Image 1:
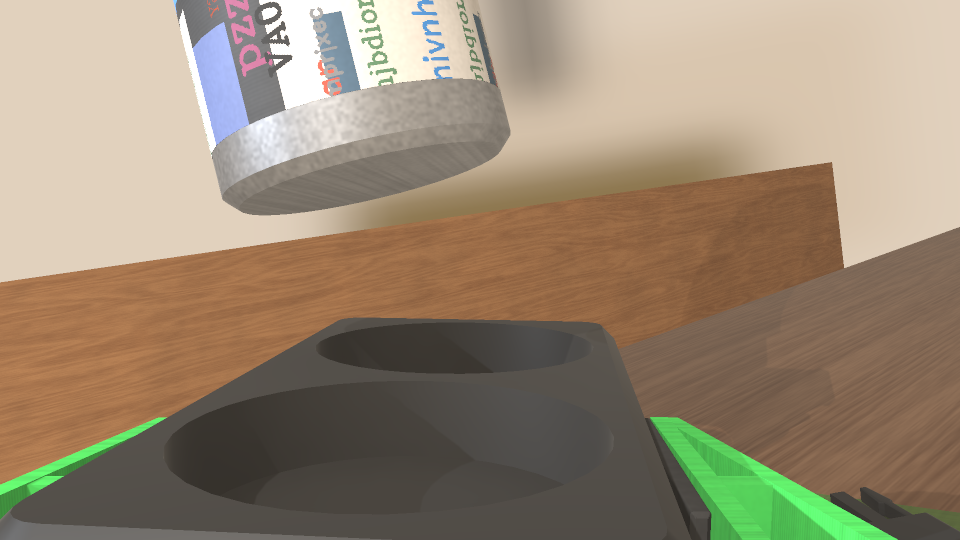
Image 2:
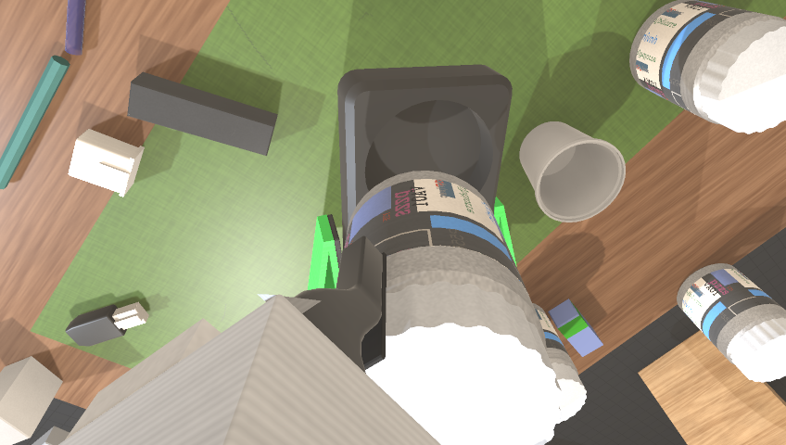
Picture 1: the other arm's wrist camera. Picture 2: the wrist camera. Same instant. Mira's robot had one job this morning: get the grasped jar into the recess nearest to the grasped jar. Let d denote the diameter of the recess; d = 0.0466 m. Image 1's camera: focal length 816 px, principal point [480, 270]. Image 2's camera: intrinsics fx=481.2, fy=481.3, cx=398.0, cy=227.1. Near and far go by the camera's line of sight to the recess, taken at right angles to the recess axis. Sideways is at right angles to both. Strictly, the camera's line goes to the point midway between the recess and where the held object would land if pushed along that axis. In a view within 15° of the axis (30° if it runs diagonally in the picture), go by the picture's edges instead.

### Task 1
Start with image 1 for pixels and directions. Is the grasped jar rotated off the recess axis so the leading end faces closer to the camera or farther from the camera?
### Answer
closer
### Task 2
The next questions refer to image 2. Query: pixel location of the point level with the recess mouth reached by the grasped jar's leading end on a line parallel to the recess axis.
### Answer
[397, 195]
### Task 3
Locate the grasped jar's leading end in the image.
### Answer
[421, 237]
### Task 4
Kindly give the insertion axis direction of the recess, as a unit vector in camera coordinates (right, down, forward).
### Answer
[-0.27, -0.52, 0.81]
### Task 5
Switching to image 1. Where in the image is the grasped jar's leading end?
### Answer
[373, 181]
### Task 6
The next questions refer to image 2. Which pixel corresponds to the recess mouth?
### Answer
[430, 166]
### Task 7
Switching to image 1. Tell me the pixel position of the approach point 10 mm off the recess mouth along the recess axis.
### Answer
[455, 285]
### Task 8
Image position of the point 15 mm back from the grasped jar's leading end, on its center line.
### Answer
[350, 88]
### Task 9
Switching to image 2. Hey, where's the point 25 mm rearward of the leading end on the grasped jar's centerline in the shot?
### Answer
[427, 284]
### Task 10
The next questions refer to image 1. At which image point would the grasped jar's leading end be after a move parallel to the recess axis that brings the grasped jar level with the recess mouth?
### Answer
[374, 353]
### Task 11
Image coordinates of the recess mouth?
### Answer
[455, 343]
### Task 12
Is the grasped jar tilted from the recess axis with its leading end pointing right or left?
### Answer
right
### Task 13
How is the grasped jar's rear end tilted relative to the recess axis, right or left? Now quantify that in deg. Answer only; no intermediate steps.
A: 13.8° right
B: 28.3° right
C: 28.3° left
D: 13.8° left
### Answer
D
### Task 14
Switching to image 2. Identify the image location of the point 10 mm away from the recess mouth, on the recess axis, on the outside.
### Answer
[440, 179]
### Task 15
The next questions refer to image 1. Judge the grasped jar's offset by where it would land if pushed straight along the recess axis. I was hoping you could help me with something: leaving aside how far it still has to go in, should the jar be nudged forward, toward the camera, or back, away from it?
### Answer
back
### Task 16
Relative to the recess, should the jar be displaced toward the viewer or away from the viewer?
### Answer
Away from the viewer
